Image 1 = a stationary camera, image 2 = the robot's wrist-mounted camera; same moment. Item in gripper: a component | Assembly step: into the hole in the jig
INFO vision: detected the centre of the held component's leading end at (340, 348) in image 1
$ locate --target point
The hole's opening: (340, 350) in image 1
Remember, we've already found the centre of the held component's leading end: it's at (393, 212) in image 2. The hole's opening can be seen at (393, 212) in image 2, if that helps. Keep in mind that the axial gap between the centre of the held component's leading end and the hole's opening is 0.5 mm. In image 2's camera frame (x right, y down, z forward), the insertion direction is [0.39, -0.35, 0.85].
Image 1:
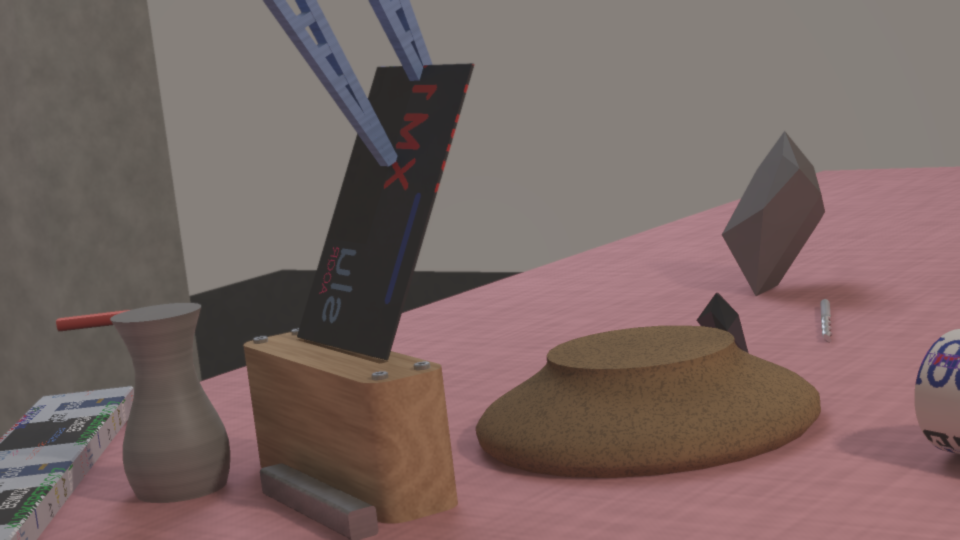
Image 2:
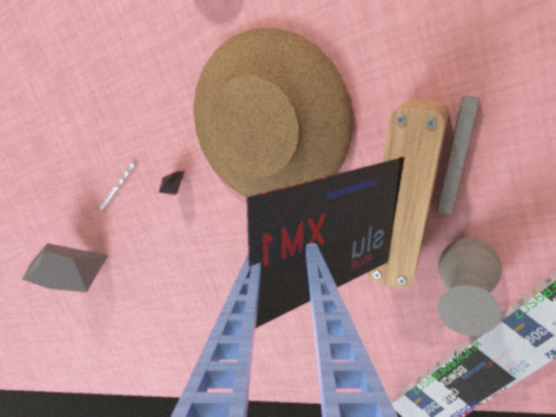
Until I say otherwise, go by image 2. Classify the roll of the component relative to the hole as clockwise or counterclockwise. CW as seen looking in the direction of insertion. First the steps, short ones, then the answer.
Across its tip, its midline runs from (387, 259) to (399, 161)
Matched to the hole, that would run from (385, 258) to (401, 161)
So it's rolled about 3° counterclockwise
Answer: counterclockwise
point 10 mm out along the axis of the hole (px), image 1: (335, 316)
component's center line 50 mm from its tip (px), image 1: (389, 182)
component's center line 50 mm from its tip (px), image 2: (320, 240)
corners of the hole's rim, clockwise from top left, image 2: (399, 157), (404, 157), (387, 262), (383, 261)
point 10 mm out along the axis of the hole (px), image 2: (389, 219)
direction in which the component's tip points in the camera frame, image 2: [0.76, -0.24, 0.60]
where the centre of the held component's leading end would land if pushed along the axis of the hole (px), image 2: (393, 212)
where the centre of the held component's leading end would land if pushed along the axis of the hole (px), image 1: (340, 350)
